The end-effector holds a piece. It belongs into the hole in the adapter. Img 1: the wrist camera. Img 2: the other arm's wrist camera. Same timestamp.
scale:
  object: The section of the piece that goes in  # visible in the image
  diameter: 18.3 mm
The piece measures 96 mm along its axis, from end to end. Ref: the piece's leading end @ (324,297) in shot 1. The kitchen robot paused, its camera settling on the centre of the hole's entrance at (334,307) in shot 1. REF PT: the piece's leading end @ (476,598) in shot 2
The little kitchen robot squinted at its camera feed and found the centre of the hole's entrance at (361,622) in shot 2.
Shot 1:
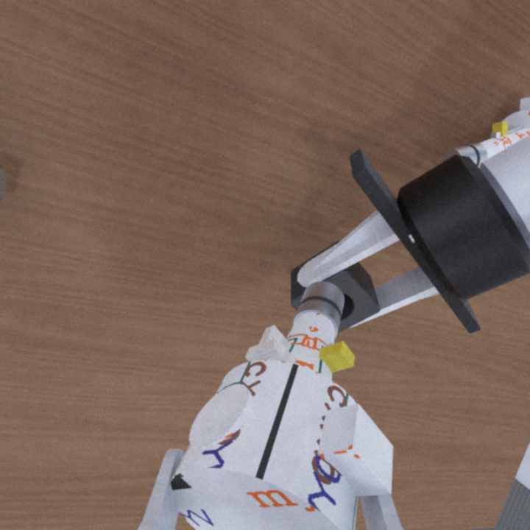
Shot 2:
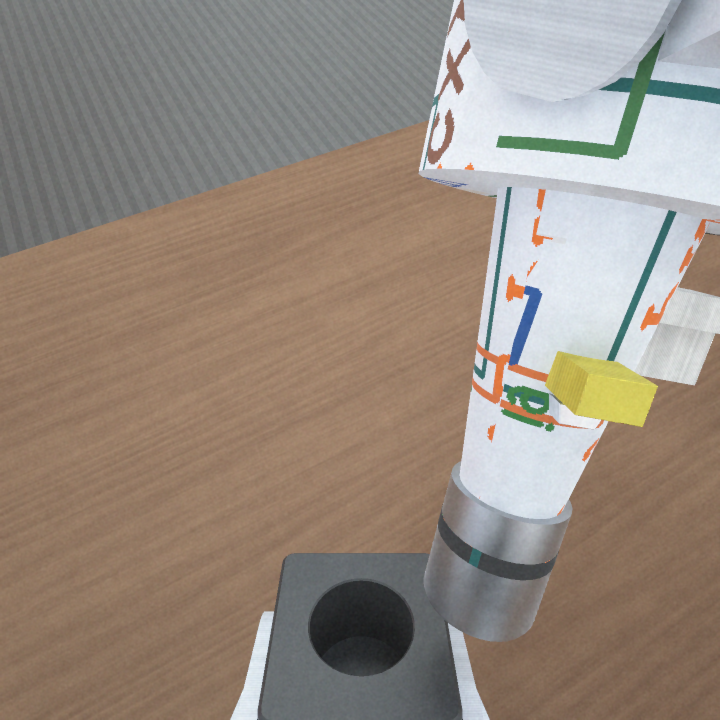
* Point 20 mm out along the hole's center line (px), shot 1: (339,336)
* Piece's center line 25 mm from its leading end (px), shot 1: (313,334)
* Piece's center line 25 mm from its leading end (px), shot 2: (517,464)
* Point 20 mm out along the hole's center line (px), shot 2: (361,544)
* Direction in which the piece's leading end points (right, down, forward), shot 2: [-0.18, 0.94, 0.28]
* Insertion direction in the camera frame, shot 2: [0.00, 0.89, 0.45]
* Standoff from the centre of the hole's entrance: 14 mm
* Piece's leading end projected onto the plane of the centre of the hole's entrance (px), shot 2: (468,651)
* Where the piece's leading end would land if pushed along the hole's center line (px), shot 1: (322,278)
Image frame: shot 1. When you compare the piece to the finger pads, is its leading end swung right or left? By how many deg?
17° right
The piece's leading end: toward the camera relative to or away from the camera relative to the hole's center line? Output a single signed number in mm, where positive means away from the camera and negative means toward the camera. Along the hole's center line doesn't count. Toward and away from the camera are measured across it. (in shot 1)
-19
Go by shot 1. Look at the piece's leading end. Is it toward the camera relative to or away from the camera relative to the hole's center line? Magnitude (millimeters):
19 mm toward
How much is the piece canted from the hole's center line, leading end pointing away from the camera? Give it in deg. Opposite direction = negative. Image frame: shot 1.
4
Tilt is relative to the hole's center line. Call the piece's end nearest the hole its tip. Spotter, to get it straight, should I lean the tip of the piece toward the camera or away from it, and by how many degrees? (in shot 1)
Toward the camera, 4°
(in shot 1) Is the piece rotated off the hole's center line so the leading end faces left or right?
Right
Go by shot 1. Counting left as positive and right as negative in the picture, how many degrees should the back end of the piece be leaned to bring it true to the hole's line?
-14°
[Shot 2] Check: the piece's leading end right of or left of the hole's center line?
Right
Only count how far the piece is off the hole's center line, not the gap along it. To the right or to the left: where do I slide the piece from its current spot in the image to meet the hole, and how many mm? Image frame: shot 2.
To the left, 20 mm
